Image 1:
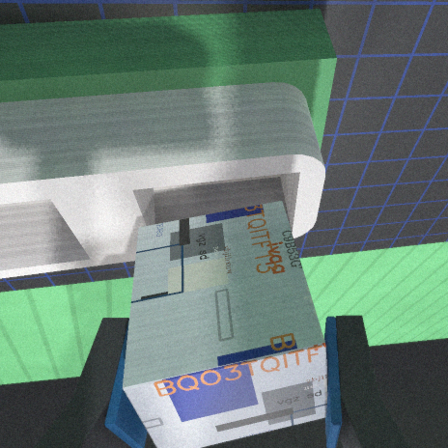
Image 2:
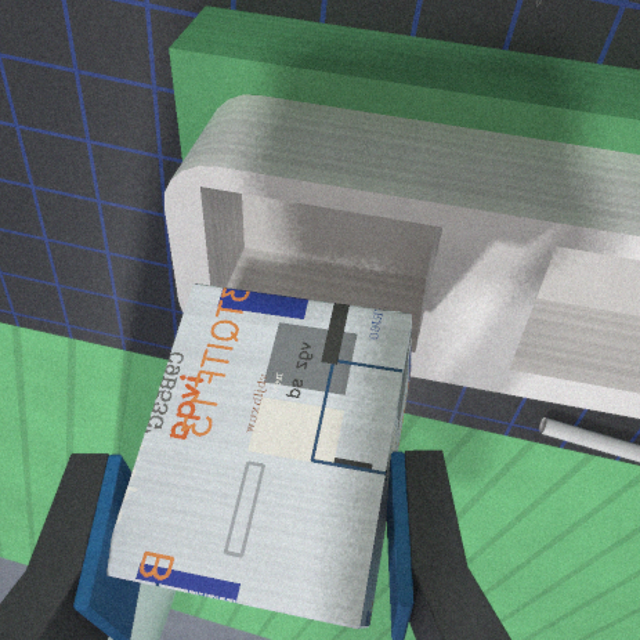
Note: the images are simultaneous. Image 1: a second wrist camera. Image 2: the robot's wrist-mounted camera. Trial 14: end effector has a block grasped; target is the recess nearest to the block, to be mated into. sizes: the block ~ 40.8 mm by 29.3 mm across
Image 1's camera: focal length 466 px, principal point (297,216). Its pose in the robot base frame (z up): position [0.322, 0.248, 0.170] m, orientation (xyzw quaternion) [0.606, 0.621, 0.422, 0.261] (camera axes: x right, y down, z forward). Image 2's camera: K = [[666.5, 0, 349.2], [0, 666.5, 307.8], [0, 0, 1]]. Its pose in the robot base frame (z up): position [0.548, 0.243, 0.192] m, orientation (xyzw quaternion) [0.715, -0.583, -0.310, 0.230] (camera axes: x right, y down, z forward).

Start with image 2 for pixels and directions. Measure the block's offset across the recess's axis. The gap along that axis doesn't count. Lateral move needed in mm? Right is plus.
-2 mm

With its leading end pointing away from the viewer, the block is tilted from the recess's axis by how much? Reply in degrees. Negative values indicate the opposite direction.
-20.3

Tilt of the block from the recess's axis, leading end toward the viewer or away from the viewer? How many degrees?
Toward, 20.3°

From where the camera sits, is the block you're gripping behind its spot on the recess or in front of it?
Behind

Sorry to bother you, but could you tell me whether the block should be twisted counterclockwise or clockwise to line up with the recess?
Clockwise

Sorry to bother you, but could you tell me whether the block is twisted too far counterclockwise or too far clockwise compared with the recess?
Counterclockwise
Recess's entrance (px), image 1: (222,214)
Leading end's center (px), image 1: (220,250)
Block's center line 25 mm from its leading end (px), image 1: (227,313)
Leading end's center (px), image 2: (310,329)
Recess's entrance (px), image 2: (316,276)
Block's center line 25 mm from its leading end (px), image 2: (282,451)
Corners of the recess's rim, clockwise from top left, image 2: (200,186), (442,227), (415,352), (213,315)
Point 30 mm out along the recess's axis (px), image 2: (281,384)
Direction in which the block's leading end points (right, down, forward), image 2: [0.19, -0.89, 0.41]
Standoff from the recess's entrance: 14 mm
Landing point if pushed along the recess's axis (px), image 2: (324,283)
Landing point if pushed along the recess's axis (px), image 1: (216,212)

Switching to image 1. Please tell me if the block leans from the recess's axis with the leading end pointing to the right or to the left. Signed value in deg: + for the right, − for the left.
+0.1
